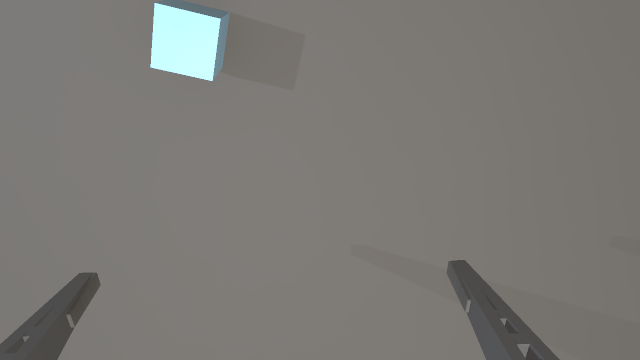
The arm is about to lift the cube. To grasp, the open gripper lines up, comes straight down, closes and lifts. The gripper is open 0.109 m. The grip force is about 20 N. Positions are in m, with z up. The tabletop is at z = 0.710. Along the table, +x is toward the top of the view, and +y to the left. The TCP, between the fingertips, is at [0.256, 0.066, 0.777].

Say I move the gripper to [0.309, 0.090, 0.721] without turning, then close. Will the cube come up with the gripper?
Yes.

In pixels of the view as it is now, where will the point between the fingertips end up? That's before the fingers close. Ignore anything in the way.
[211, 61]

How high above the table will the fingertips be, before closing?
0.011 m
